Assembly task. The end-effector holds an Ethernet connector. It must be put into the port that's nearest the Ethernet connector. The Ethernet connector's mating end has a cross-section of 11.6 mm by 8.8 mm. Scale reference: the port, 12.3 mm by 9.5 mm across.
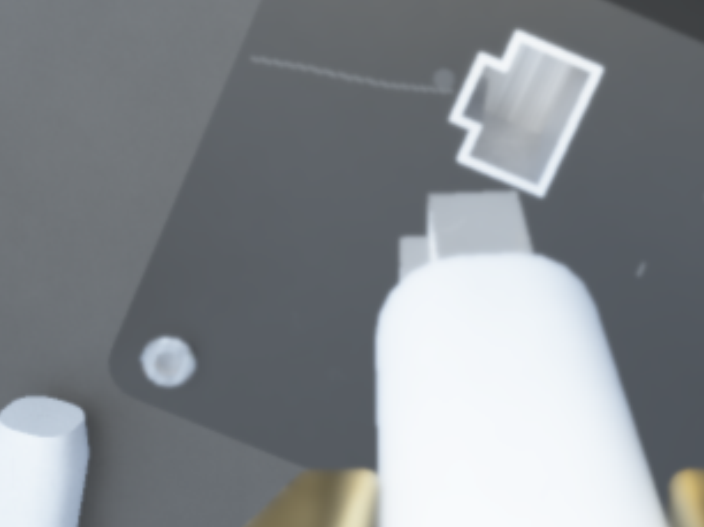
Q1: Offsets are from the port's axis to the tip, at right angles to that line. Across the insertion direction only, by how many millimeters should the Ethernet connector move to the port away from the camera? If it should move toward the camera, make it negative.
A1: -2.8 mm
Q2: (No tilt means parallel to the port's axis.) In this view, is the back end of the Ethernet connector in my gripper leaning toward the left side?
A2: No
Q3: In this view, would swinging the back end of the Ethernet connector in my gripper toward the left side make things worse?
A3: No
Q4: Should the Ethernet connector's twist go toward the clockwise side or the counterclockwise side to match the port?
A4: clockwise
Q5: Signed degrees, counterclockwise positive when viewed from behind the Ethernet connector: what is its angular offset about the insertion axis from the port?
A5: +24
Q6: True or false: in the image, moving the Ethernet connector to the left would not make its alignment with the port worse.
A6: False
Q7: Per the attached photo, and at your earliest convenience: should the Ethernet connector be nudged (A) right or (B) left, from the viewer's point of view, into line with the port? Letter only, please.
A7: A
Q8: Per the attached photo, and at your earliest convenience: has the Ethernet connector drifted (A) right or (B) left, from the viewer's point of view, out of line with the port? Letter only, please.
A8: B
